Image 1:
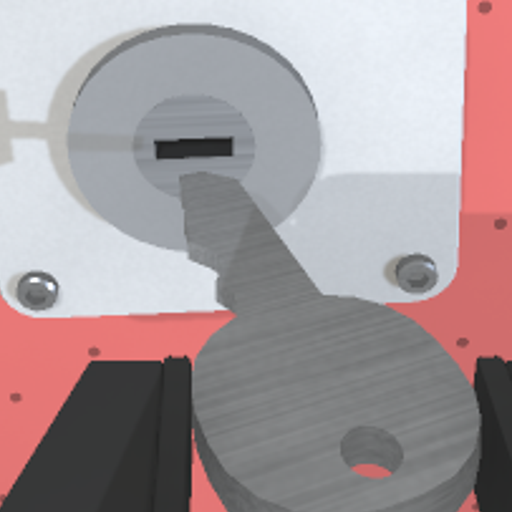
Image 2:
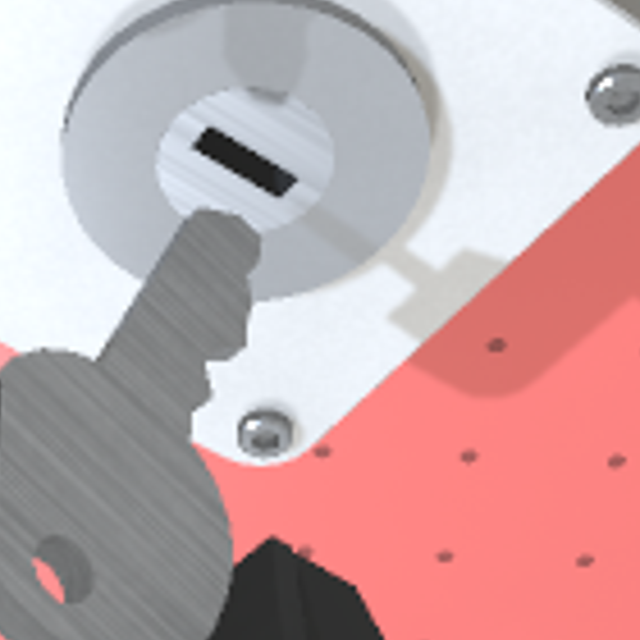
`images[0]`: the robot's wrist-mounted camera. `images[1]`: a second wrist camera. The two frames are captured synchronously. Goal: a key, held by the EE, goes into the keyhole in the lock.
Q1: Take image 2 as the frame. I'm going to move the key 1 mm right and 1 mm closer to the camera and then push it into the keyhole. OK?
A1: Not yet. Swing the key's back end 20° right and 9° farther from the camera, pivoting on its tip. Turn it 3° counterclockwise, as seen from its back end. Then make that move, and slide it straight in.
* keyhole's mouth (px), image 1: (194, 148)
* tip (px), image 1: (191, 181)
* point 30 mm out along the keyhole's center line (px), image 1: (181, 366)
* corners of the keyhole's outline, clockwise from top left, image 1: (154, 140), (232, 136), (233, 155), (155, 159)
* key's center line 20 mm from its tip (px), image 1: (260, 293)
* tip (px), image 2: (242, 232)
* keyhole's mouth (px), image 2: (245, 162)
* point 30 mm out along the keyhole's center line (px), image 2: (281, 431)
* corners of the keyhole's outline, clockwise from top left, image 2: (209, 124), (299, 178), (279, 199), (189, 147)
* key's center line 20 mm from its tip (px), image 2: (158, 382)
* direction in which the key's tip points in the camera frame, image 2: [0.36, -0.42, 0.83]
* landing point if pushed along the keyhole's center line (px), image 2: (234, 173)
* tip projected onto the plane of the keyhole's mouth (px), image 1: (193, 138)
